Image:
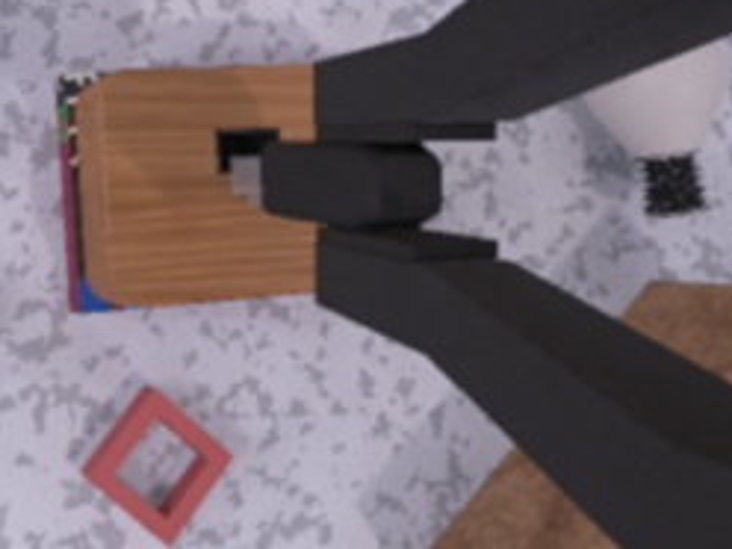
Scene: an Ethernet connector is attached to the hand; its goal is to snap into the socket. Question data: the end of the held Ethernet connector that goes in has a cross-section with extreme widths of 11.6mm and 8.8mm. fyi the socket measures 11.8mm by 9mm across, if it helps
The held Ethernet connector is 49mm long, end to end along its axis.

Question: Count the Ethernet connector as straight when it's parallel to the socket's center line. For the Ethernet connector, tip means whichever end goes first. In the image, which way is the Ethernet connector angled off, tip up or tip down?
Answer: Tip up
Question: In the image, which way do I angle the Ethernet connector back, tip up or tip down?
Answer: Tip down
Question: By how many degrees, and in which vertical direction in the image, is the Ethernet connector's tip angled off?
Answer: 5° up
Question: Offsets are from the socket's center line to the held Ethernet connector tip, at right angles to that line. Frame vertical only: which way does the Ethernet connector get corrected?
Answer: Toward the top
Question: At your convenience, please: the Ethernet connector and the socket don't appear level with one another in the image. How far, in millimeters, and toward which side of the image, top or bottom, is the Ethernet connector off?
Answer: Toward the bottom, 4.9 mm
